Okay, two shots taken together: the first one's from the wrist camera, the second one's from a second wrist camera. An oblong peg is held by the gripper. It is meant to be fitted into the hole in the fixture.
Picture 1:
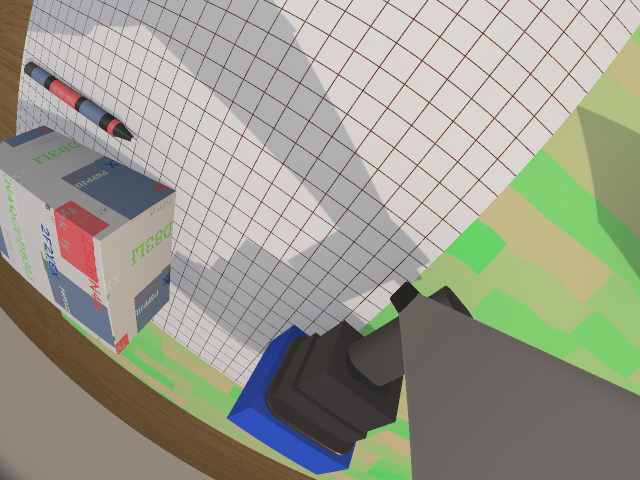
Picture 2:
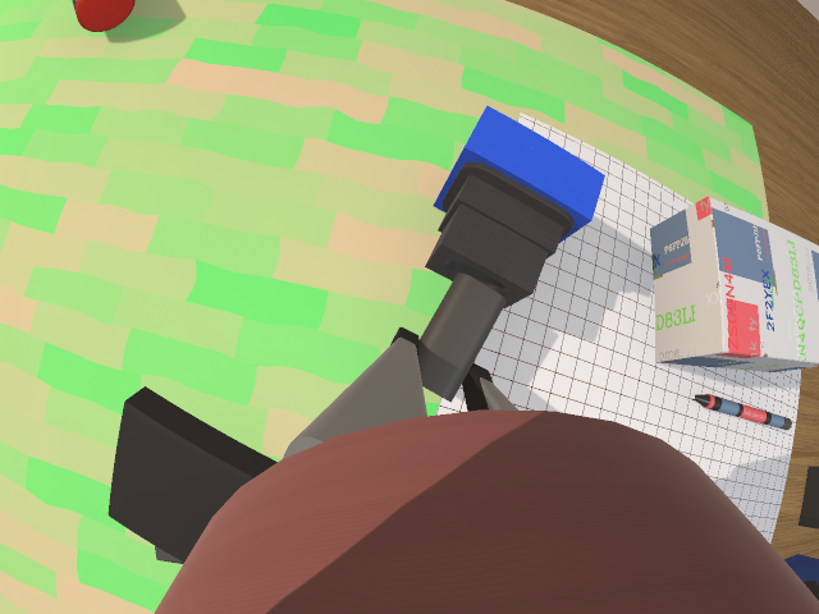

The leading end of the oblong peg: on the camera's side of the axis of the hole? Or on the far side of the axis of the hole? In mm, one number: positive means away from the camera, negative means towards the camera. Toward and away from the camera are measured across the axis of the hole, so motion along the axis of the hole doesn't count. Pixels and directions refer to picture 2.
0.3

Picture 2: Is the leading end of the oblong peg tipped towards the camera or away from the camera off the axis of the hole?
towards

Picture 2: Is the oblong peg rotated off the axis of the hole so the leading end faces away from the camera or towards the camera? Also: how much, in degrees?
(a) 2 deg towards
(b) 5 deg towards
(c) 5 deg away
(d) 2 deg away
b
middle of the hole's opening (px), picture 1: (369, 370)
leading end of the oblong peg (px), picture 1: (367, 364)
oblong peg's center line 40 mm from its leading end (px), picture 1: (451, 317)
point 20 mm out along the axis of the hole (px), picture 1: (406, 351)
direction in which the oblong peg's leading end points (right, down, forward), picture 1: [-0.69, 0.57, 0.44]
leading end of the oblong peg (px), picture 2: (481, 288)
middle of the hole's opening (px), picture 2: (475, 279)
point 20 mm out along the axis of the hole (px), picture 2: (455, 323)
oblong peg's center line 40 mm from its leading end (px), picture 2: (431, 377)
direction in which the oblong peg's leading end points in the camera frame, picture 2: [0.50, -0.86, 0.14]
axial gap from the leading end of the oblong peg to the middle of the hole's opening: 2.3 mm
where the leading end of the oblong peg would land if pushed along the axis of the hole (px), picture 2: (483, 283)
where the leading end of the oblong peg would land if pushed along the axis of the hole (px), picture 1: (363, 367)

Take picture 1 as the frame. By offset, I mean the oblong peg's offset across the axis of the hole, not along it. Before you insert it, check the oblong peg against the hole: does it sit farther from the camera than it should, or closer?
Closer

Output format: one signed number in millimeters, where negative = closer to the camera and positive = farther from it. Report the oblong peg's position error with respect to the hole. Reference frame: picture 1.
-2.4

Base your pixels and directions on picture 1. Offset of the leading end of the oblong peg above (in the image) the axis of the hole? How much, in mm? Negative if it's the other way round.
2.7

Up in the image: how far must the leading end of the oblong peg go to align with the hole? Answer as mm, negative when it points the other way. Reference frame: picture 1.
-2.7
